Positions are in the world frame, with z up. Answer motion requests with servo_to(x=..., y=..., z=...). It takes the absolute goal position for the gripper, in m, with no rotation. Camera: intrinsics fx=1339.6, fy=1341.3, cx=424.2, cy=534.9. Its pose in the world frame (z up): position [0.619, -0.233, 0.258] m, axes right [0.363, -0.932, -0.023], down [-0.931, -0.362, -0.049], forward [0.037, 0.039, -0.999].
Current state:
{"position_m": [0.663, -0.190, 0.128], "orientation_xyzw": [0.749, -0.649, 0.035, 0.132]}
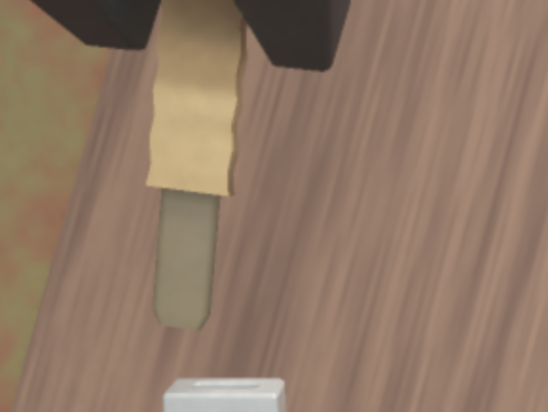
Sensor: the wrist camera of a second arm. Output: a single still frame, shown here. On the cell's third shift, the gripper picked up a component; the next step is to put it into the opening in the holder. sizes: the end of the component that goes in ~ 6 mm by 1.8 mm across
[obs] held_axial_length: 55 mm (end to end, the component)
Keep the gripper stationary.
servo_to(x=0.663, y=-0.190, z=0.128)
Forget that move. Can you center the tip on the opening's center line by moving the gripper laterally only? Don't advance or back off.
servo_to(x=0.663, y=-0.196, z=0.133)
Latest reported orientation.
[0.749, -0.649, 0.035, 0.132]
